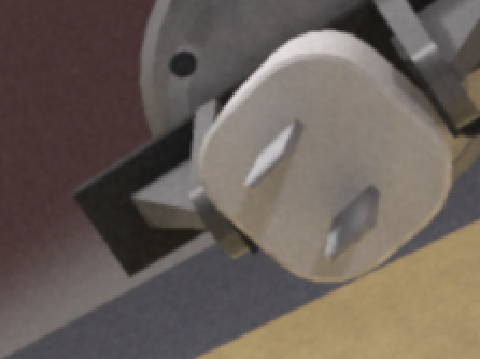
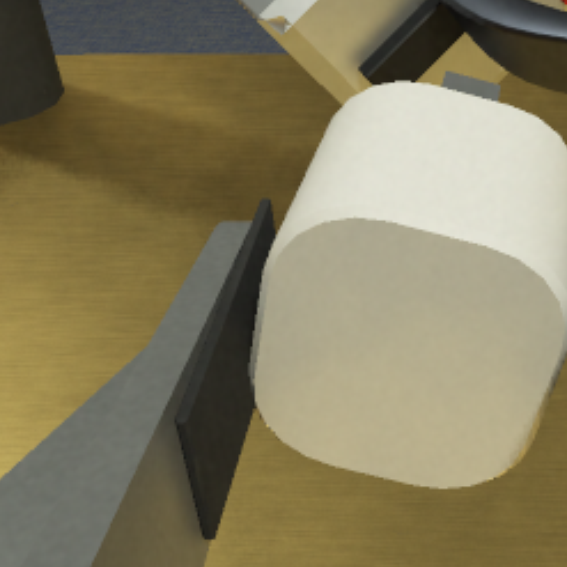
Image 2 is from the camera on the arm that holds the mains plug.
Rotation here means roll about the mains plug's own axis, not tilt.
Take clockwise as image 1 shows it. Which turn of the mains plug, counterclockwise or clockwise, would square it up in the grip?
Clockwise

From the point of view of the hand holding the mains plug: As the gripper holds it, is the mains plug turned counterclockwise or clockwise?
Clockwise

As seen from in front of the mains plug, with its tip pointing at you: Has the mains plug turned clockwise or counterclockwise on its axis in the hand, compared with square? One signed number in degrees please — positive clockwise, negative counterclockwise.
-14

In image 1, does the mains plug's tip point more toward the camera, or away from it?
Toward
